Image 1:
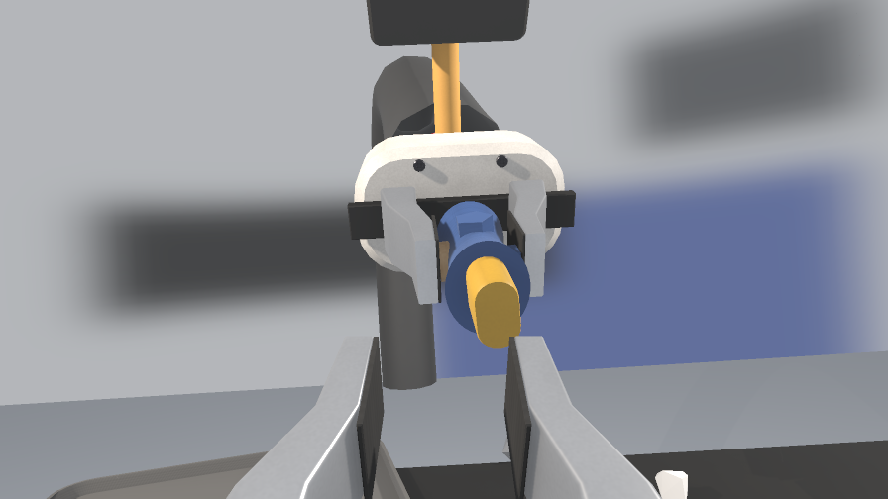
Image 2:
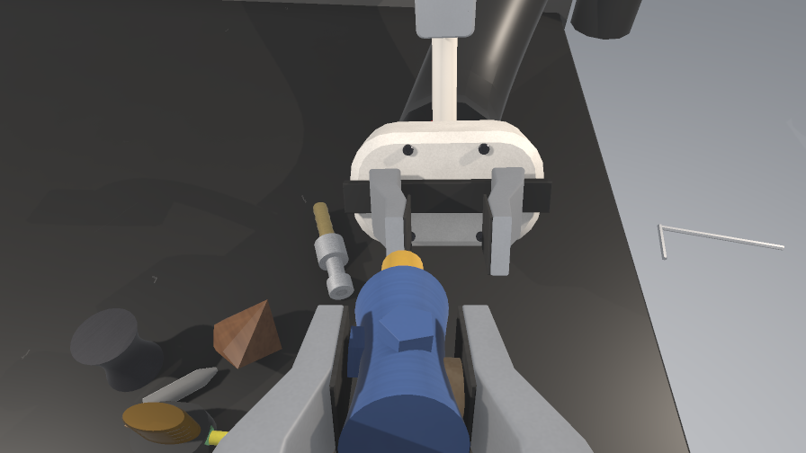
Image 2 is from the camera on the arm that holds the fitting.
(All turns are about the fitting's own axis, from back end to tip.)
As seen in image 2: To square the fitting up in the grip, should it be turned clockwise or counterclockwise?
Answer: counterclockwise

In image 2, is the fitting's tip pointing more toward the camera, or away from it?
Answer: away
